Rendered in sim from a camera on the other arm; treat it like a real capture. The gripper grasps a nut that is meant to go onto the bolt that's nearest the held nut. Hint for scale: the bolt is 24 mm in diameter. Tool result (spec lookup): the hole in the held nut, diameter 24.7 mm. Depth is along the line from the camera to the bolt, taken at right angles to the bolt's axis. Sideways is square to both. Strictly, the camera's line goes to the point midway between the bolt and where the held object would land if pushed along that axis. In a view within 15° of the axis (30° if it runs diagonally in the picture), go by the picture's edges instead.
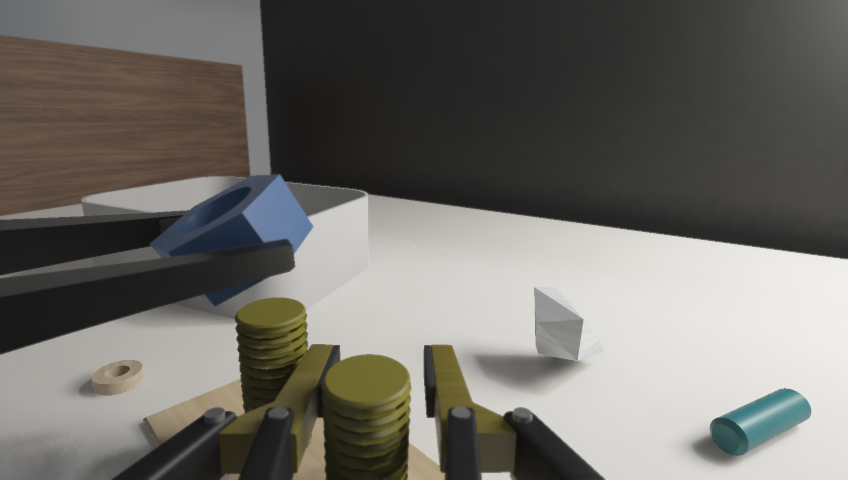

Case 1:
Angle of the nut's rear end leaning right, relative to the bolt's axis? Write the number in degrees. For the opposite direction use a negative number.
-29
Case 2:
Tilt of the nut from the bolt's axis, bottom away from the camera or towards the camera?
away
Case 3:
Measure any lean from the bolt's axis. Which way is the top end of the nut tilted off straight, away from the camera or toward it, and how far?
Toward the camera, 4 degrees
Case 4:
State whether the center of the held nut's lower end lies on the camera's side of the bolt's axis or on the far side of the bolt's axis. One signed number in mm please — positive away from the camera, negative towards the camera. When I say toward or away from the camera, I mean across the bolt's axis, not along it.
-0.9
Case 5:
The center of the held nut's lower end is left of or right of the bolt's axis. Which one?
left
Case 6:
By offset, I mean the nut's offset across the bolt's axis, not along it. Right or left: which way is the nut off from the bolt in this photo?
It's off to the left.
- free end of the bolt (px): (271, 310)
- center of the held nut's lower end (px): (254, 259)
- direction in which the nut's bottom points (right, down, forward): [0.41, 0.78, 0.47]
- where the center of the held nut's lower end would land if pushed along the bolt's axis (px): (258, 313)
